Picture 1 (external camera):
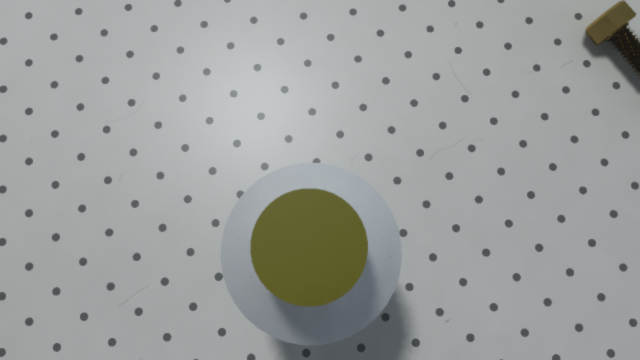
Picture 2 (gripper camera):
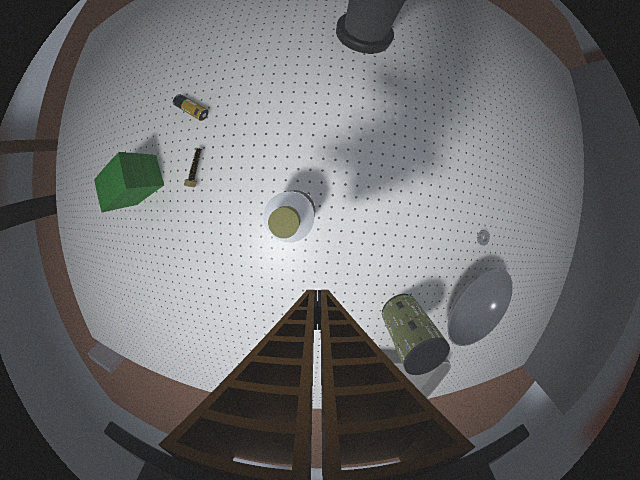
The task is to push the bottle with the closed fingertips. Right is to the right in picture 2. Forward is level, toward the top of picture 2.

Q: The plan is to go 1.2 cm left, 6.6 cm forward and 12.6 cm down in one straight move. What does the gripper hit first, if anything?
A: The bottle
